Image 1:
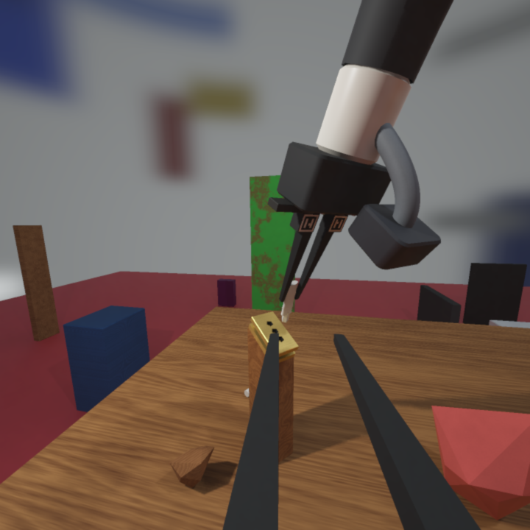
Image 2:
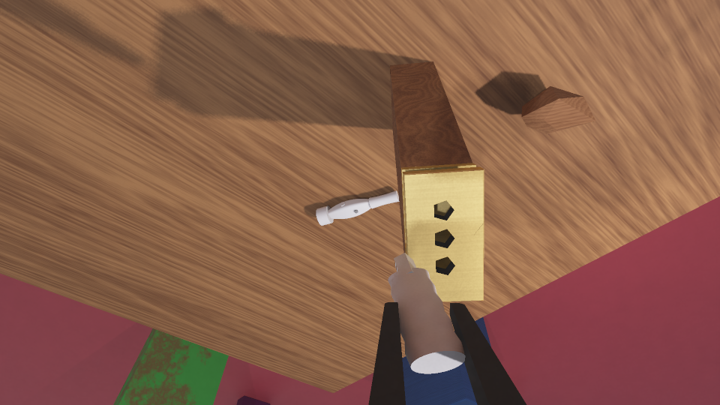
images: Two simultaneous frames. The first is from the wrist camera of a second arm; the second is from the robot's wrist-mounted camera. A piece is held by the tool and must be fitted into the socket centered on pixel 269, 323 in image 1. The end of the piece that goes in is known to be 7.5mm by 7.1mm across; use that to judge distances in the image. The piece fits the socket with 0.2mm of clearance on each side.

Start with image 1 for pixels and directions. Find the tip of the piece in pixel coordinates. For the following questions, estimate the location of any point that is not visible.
[284, 320]
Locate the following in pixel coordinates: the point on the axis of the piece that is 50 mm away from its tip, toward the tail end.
[292, 285]
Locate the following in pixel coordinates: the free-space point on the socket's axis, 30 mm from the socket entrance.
[276, 304]
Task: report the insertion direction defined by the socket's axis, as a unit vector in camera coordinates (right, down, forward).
[-0.24, 0.82, 0.53]
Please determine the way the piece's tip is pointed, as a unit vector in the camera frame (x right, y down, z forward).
[-0.11, 0.84, 0.53]
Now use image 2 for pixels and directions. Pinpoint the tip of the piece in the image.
[403, 261]
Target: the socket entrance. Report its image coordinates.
[444, 266]
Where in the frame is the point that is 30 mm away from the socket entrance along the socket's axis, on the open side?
[460, 305]
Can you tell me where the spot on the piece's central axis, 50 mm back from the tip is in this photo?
[435, 353]
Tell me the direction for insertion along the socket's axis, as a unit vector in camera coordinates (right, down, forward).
[0.06, -0.23, 0.97]
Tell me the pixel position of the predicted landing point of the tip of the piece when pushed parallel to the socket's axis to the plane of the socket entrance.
[402, 256]
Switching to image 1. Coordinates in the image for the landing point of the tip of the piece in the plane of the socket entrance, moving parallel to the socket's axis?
[283, 323]
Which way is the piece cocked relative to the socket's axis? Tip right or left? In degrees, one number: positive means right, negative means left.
7
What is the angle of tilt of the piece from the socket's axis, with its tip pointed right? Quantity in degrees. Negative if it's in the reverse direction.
7
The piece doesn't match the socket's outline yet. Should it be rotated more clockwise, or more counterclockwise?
It should be rotated more clockwise.
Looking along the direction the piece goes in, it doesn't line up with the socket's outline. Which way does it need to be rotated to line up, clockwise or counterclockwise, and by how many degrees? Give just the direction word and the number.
clockwise 6
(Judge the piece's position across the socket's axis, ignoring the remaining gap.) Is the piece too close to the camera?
No.
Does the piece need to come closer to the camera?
Yes.
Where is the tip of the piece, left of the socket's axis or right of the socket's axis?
Right
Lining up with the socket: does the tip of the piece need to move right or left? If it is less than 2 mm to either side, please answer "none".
Left
